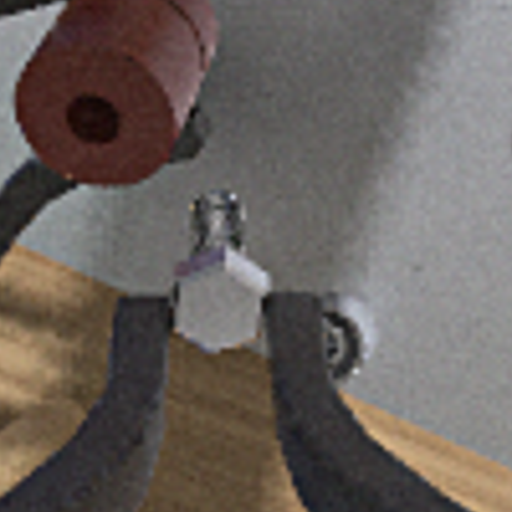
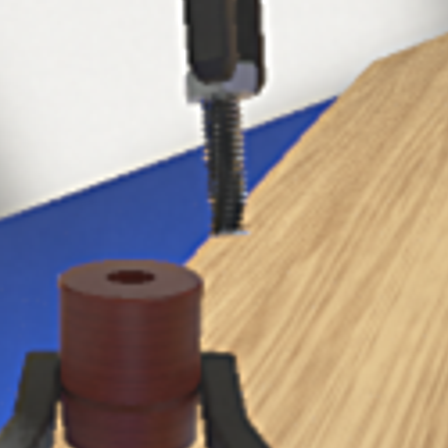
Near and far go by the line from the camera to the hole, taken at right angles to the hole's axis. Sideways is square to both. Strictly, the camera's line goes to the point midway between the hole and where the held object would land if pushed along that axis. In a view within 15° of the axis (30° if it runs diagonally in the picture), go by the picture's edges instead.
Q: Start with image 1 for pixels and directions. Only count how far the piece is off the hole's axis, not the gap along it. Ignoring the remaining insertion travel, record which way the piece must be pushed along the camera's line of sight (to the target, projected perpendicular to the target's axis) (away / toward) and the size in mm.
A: Toward, 2.4 mm

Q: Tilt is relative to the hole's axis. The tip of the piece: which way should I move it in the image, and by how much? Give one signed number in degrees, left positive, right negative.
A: -7.2°

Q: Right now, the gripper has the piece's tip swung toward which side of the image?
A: Left

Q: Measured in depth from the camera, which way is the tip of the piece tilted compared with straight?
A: Away from the camera

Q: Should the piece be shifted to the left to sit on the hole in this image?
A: Yes
